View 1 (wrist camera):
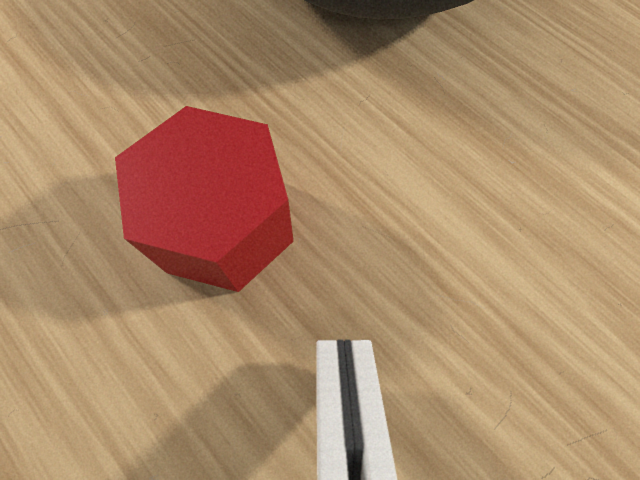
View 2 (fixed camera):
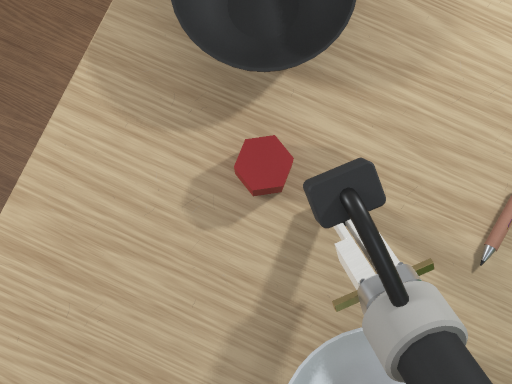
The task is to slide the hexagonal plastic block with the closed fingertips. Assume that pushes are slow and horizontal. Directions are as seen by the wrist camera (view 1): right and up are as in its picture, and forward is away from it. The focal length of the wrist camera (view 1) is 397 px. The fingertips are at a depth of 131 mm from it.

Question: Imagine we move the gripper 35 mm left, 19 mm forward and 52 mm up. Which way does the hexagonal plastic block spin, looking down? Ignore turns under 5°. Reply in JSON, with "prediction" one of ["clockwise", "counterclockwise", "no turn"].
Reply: {"prediction": "counterclockwise"}

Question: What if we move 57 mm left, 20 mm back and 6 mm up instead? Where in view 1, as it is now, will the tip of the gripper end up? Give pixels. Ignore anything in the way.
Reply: (141, 355)

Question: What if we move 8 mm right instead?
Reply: (366, 356)

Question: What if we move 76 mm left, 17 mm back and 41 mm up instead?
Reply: (83, 231)
